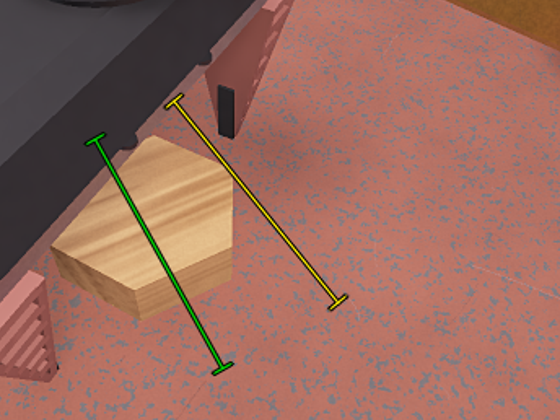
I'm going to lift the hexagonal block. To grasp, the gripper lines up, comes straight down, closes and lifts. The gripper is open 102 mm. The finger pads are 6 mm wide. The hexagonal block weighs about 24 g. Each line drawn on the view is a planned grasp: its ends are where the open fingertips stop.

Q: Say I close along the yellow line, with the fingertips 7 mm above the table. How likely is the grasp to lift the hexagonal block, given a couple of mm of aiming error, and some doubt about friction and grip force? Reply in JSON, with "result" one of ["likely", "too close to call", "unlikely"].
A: {"result": "unlikely"}
